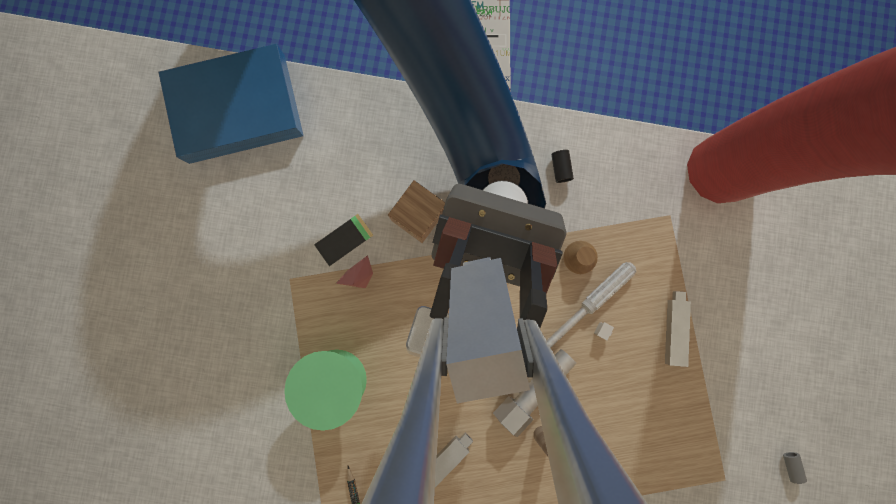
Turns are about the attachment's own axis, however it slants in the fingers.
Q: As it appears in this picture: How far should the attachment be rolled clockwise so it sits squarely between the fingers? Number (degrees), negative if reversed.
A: 13
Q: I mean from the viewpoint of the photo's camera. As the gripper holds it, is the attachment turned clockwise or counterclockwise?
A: Counterclockwise
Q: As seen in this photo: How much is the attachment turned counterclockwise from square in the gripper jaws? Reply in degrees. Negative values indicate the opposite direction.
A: 13
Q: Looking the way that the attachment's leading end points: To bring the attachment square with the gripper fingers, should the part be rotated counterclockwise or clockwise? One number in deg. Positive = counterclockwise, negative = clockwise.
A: -13
